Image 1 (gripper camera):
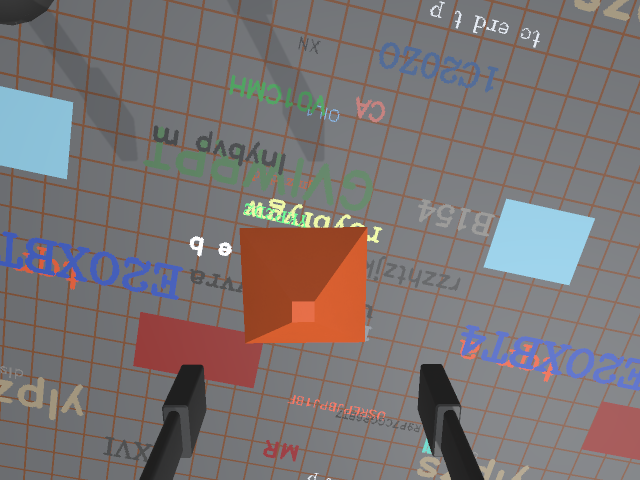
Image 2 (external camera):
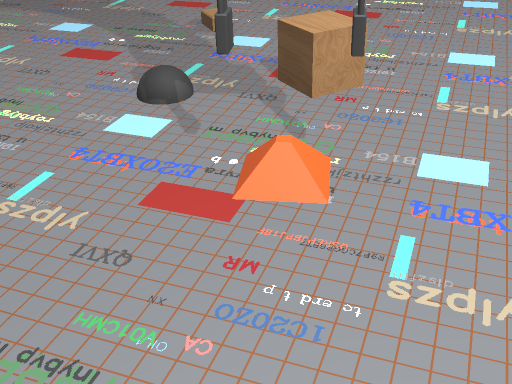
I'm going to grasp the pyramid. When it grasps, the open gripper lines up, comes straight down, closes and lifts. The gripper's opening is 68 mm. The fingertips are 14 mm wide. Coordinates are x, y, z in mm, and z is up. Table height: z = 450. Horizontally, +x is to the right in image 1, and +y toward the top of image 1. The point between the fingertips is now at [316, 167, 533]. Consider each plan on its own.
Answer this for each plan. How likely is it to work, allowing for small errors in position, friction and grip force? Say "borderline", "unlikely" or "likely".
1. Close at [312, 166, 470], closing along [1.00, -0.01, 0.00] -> unlikely
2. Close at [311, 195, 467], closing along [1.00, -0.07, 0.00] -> unlikely
